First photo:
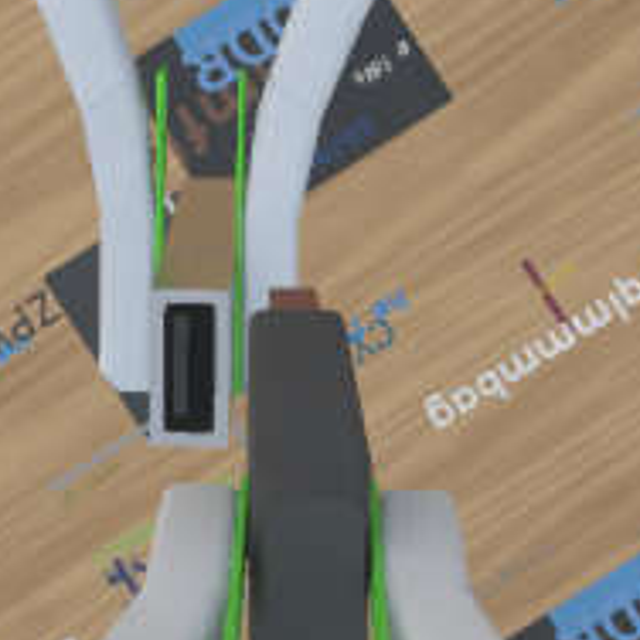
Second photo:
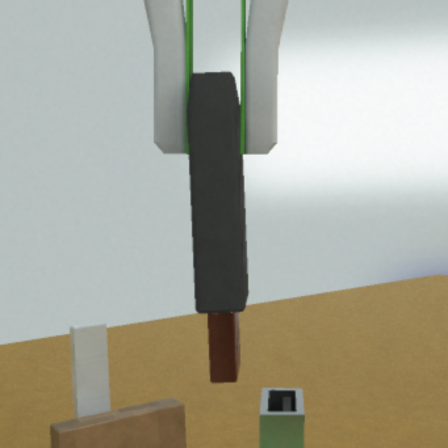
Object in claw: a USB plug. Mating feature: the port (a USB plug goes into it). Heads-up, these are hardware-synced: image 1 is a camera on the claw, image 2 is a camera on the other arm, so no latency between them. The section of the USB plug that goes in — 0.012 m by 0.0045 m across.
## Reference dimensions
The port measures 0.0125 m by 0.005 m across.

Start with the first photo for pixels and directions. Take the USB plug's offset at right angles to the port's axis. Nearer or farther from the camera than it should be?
nearer
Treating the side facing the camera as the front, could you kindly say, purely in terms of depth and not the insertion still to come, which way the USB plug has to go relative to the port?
Toward the back
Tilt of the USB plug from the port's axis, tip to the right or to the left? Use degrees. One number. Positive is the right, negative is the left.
-2.3
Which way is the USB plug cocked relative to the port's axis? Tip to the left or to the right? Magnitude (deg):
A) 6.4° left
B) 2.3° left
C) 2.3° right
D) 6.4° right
B
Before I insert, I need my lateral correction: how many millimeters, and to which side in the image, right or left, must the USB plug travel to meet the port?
9.3 mm, left
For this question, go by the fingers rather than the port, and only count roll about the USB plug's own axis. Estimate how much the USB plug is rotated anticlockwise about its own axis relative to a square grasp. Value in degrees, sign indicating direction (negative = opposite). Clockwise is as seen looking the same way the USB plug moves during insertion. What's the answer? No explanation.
0.0
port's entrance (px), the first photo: [189, 368]
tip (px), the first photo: [291, 352]
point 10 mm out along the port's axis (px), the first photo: [182, 404]
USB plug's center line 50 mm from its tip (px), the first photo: [312, 580]
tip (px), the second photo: [226, 372]
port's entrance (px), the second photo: [282, 400]
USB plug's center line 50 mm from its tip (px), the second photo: [214, 85]
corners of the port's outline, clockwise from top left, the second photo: [268, 389], [295, 390], [296, 412], [267, 411]
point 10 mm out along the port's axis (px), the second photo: [282, 345]
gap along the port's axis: 6.0 mm
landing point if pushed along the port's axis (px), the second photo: [226, 406]
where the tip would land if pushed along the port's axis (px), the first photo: [292, 332]
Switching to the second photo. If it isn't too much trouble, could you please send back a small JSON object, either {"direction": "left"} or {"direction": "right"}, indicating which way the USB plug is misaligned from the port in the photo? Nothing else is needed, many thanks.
{"direction": "left"}
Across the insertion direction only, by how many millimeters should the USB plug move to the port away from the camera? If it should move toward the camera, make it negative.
+3.4 mm
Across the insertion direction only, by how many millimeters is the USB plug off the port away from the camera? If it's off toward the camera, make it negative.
-3.4 mm
